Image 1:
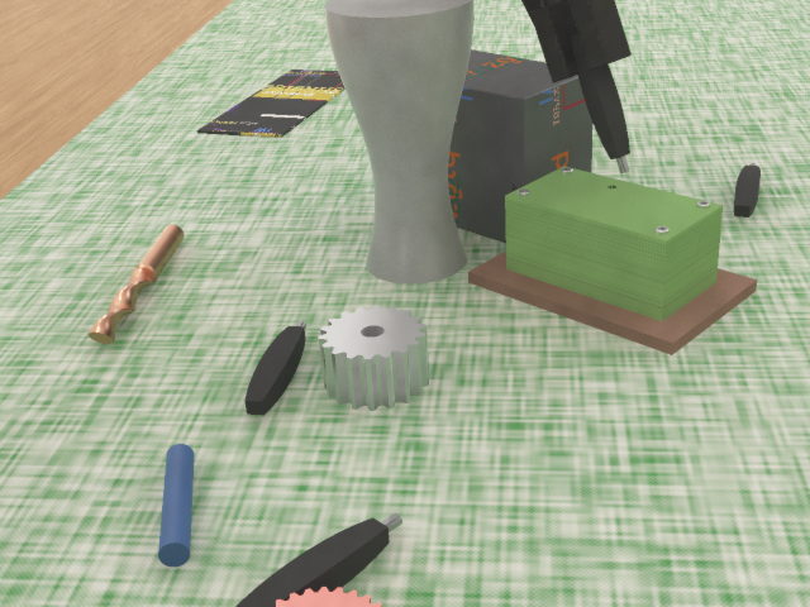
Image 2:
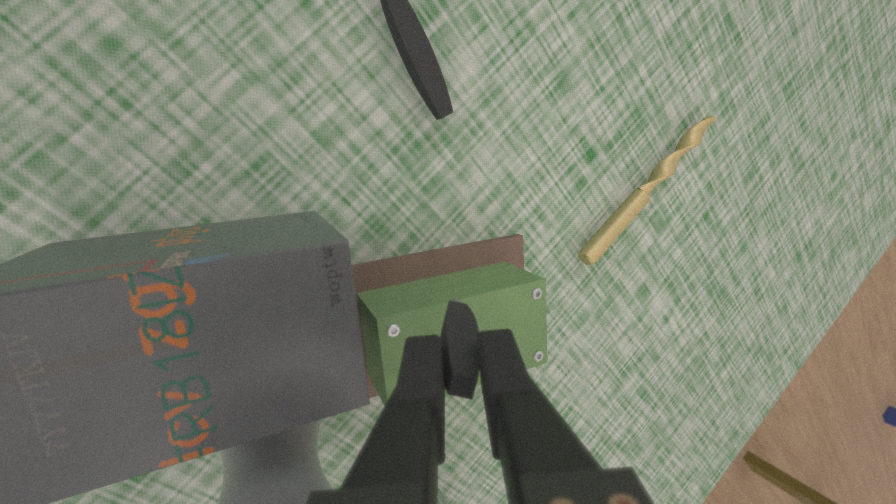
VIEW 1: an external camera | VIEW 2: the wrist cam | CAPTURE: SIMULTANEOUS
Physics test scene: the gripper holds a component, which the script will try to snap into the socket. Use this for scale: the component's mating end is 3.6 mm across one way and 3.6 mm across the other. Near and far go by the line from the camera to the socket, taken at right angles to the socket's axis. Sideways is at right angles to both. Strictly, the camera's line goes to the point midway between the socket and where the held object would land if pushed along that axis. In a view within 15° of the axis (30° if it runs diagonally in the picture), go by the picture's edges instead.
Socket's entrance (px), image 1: [611, 187]
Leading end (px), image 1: [625, 172]
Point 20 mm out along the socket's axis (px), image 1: [613, 141]
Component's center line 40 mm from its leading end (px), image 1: [596, 80]
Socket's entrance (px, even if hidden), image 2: [452, 321]
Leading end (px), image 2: [455, 302]
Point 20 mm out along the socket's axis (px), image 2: [476, 340]
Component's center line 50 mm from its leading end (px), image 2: [461, 366]
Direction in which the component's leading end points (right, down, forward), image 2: [-0.01, -0.24, 0.97]
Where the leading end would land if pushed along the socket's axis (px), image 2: [451, 299]
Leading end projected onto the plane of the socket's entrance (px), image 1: [624, 180]
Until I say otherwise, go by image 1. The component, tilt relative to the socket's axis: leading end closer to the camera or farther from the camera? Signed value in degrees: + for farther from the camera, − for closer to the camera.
-15
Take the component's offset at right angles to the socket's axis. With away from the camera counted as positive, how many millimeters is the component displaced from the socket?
7.6 mm
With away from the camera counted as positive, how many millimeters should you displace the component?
-7.6 mm
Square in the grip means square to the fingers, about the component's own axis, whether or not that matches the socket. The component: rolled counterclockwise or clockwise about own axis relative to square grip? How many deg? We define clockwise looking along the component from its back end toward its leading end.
Hard to tell from this view: somewhere between 33° clockwise and 2° clockwise. I'd look again from closer, or from another side.
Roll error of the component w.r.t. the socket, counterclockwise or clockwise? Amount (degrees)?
Unclear from this view: probably between 42° clockwise and 11° clockwise. I'd look again from closer, or from another side.
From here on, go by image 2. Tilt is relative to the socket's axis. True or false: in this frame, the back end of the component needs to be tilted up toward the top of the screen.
True
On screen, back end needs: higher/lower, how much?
Higher, 16°
